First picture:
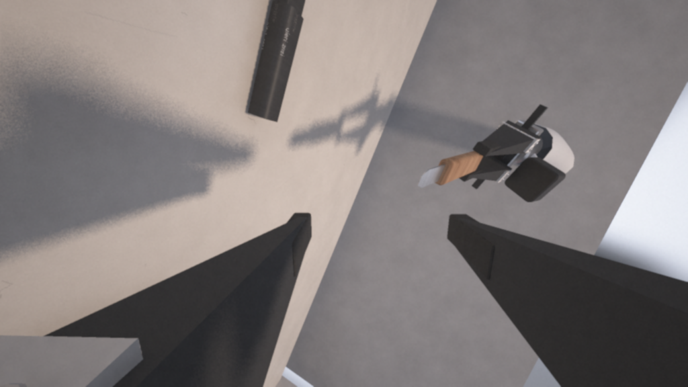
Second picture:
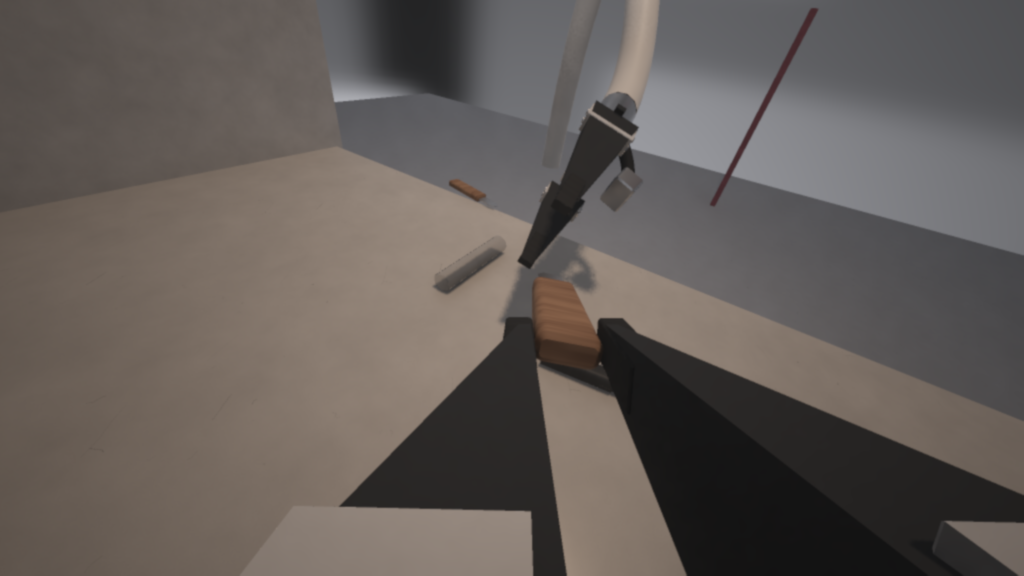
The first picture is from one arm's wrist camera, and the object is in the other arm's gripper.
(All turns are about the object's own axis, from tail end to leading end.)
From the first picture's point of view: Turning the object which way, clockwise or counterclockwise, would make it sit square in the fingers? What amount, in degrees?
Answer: Clockwise, 10.5°
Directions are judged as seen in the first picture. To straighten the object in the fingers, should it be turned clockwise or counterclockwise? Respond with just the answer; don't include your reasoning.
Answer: Clockwise
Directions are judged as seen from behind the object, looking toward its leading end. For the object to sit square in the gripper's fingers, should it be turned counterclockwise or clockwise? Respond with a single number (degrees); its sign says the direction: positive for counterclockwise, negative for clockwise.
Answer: +10.5
